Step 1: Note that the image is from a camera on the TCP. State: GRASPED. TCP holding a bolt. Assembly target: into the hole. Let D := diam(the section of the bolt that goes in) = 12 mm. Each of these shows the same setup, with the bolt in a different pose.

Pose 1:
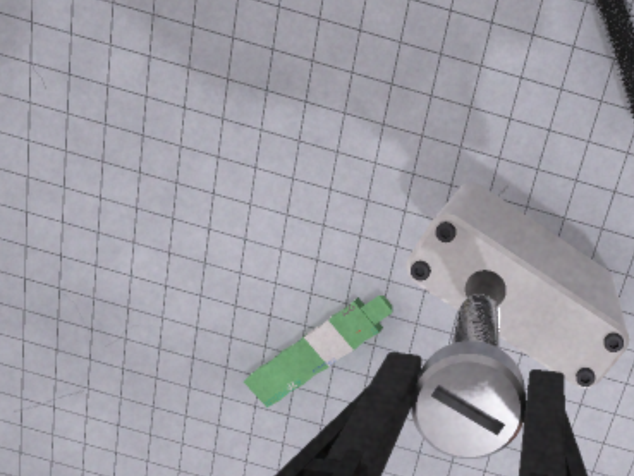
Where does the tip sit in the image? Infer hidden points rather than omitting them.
(479, 312)

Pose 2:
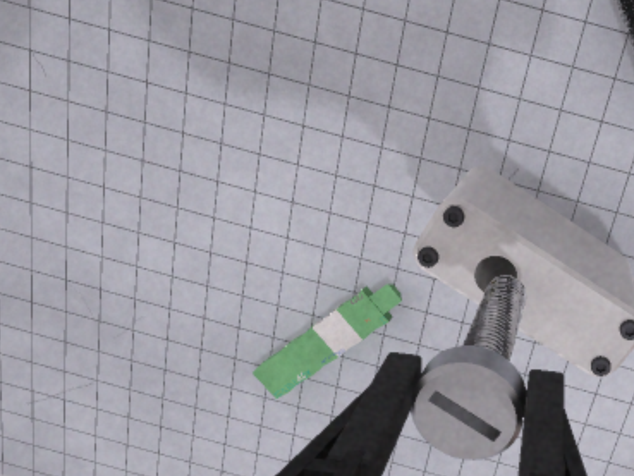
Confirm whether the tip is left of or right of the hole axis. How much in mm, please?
right, 4.5 mm
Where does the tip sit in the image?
(506, 293)

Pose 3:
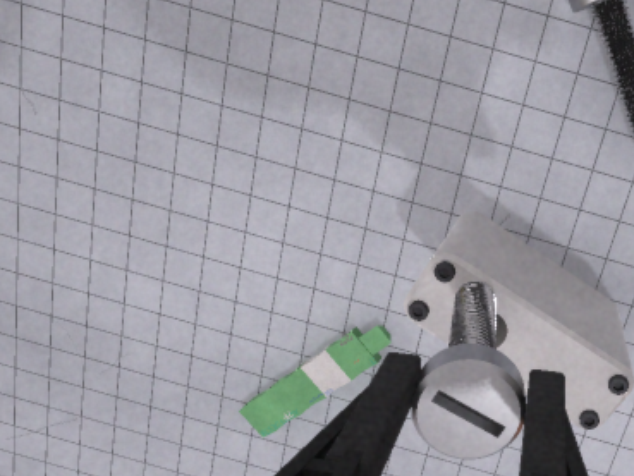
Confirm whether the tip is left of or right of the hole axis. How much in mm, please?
left, 5.9 mm
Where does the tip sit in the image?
(475, 298)

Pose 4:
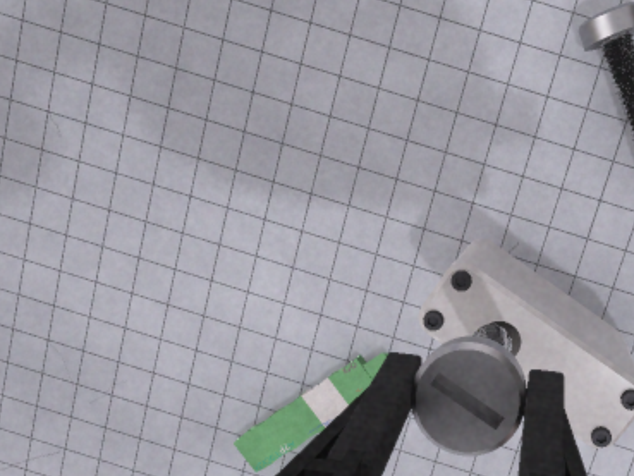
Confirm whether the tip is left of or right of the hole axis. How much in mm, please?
left, 2.2 mm
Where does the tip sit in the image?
(491, 343)

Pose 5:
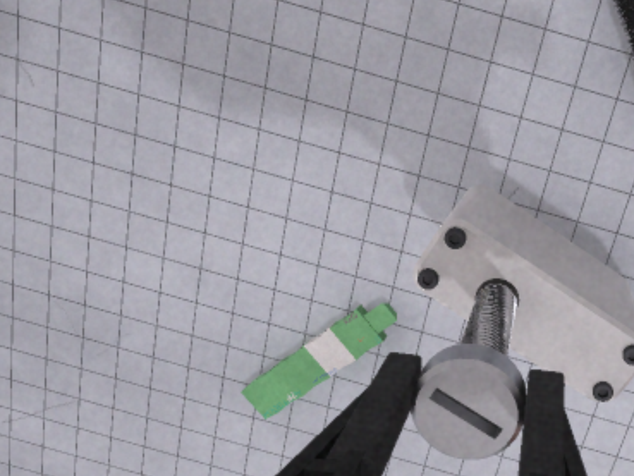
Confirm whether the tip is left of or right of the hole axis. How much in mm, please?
0.0 mm
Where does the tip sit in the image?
(496, 301)

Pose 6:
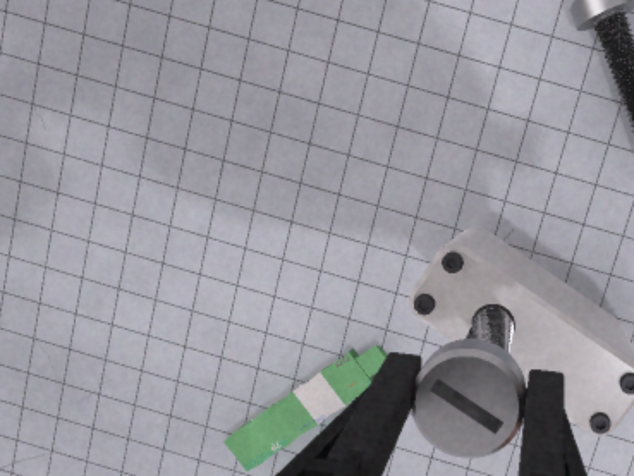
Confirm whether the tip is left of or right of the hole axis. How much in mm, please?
right, 0.2 mm
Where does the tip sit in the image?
(493, 326)

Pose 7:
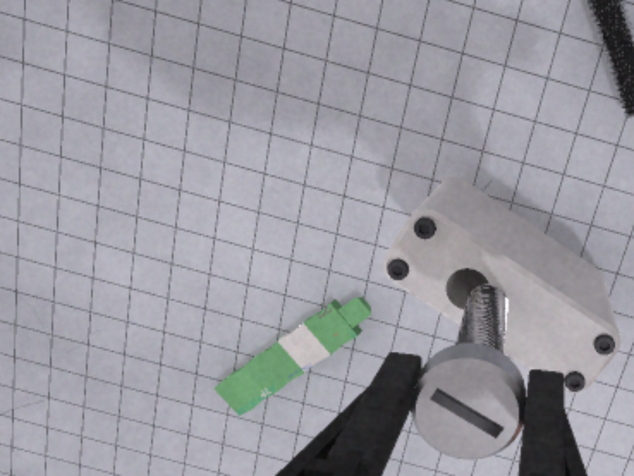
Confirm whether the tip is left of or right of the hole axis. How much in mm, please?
right, 6.6 mm
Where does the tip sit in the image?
(487, 302)

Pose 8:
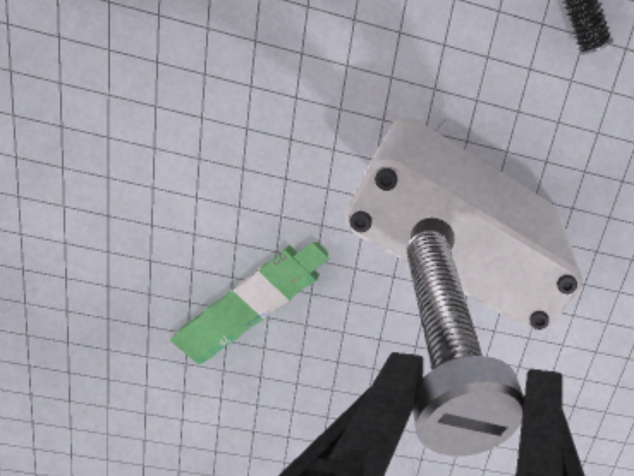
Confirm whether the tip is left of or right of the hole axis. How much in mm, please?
left, 1.1 mm
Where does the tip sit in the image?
(427, 247)
